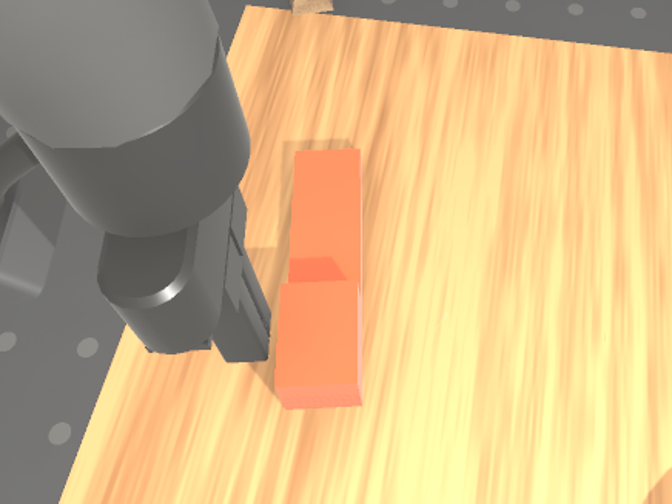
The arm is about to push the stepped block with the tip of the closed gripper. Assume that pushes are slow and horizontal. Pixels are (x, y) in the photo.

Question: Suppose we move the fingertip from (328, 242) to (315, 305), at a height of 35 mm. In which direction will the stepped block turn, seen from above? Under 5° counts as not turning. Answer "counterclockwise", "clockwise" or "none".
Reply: none
